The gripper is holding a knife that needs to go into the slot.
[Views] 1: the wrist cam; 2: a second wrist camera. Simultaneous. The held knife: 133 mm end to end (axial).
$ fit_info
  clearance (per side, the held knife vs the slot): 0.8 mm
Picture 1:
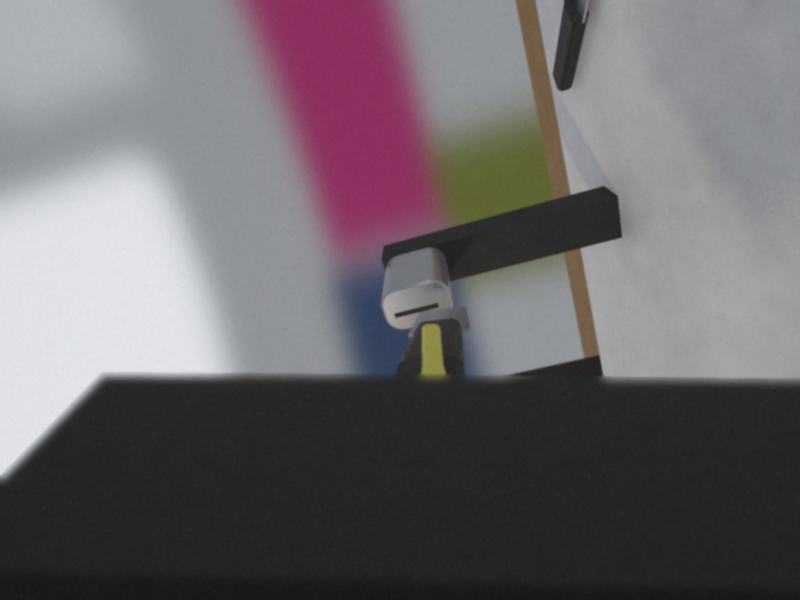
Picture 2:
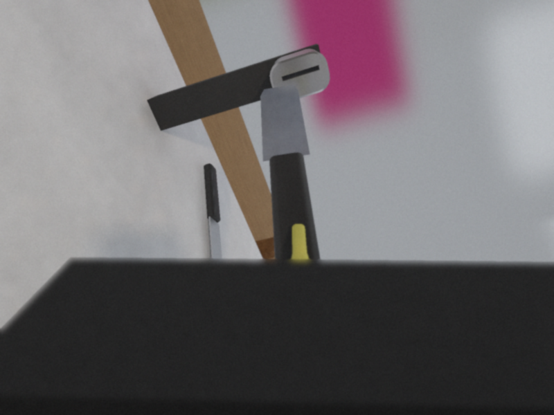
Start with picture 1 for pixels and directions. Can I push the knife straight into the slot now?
No. Swing the knife's rear end 3.3° right and 21.1° to the far side, pivoting on its leading end. Twist it 8.1° counterclockwise, as seen from its rear end. Move the knife 14 mm left and 6 mm to the far side. Then guide it straight in.
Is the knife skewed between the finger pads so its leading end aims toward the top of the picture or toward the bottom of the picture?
Down
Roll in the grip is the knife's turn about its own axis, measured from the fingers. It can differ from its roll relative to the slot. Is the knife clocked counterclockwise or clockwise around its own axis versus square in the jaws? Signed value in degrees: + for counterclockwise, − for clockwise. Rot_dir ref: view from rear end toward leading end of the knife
8.9
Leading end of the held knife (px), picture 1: (443, 309)
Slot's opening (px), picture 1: (416, 310)
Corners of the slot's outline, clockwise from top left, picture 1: (393, 313), (437, 302), (439, 307), (395, 318)
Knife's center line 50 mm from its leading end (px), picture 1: (440, 324)
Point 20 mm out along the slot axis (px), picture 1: (416, 329)
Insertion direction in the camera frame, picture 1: [0.03, -0.45, 0.89]
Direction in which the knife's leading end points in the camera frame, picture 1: [0.11, -0.10, 0.99]
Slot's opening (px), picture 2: (300, 73)
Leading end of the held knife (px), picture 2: (278, 87)
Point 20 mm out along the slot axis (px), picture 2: (301, 76)
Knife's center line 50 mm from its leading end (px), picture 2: (284, 136)
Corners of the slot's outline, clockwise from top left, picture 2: (281, 76), (318, 64), (319, 69), (282, 81)
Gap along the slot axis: 12 mm
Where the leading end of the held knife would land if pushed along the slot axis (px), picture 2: (279, 85)
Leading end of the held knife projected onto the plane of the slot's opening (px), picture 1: (442, 298)
